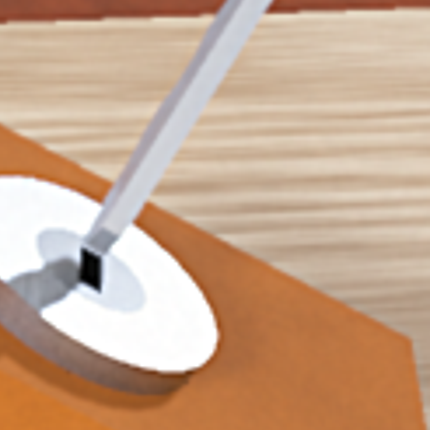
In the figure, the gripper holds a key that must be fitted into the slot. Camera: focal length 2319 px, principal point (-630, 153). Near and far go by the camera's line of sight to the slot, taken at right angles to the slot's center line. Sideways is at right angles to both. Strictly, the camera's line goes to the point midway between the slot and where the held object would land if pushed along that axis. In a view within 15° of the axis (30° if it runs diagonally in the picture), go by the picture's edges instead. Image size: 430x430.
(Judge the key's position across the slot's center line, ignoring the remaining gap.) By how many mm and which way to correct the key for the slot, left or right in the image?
1 mm right

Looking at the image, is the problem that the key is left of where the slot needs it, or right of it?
It's left of it.

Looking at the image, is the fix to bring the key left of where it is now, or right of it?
The fix is to bring it right.

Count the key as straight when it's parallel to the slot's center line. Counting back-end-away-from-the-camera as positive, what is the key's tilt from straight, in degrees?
17 degrees

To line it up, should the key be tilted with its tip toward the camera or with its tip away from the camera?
Tilt it 17° with its tip away from the camera.
